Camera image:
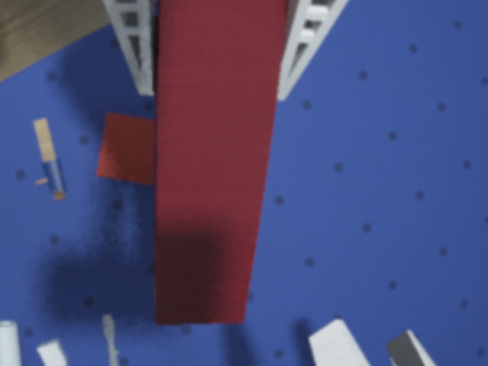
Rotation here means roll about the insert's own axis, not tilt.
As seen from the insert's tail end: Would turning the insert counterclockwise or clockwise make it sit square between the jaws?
clockwise

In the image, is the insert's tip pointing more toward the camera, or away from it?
away
